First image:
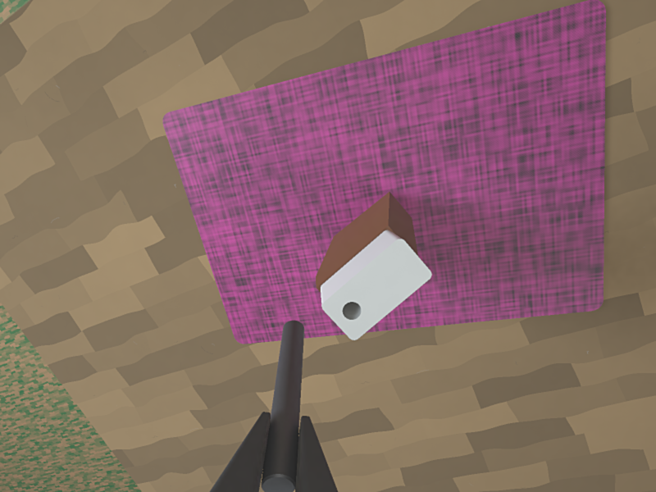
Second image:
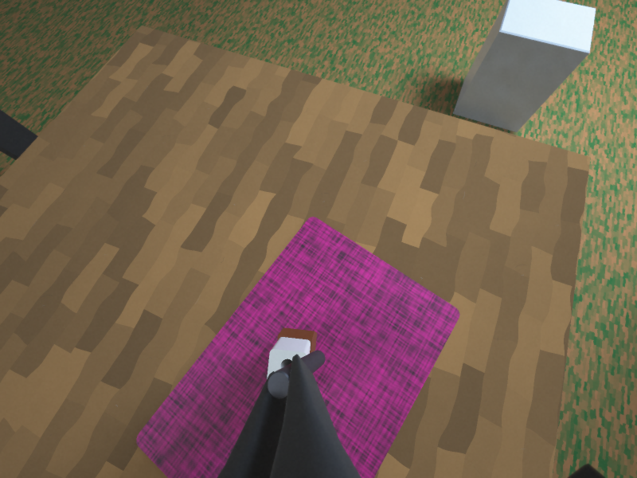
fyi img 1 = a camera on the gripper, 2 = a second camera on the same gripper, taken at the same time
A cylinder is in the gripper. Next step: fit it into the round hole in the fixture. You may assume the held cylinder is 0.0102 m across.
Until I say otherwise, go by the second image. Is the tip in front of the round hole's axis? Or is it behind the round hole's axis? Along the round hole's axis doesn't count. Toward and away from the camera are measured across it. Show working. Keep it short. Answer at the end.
The second image: tip at [317, 358], round hole at [287, 366]
The first image: tip at [293, 328], round hole at [351, 310]
Let g be the gap along the axis, d the offset away from the second image's camera, and s the offset to the right in the second image
s ≈ 18.9 mm
In the second image it looks -12.0 mm out along the axis: 0.37 g + 0.92 d - 0.1 s = -12.0
In the first image it looks 0.2 mm out along the axis: 0.35 g - 0.2 d - 0.91 s = 0.2
Solving: g = 35.3 mm, d = -25.2 mm
So: In front
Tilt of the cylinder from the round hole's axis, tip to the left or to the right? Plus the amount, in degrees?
12° right
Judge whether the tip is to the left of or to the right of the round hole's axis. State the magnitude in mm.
18.9 mm right
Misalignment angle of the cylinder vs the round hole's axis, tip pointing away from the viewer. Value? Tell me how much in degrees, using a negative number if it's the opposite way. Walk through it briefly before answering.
Tip at [317, 358]
50 mm back along its center line: [296, 372]
If it were straight, that would be at [311, 394]
The difference has a component of 14.2 px toward the viewer
At about 2.14 px/mm, that's 14.2 / 2.14 = 6.6 mm
Its tail end leans asin(6.6 / 50) = 8° that way, so its tip points away from the viewer
So: 8
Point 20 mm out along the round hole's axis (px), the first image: [355, 324]
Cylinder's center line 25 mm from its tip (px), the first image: [290, 365]
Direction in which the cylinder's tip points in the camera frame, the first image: [-0.01, -0.41, 0.91]
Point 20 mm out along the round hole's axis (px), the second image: [282, 376]
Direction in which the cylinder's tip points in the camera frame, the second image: [0.20, 0.27, 0.94]
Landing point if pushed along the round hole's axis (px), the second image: [320, 342]
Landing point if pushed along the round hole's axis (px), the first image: [296, 304]
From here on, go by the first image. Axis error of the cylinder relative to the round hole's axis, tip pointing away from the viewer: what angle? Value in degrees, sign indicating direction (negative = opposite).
-14
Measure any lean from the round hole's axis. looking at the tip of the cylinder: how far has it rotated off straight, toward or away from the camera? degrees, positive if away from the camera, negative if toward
-14°
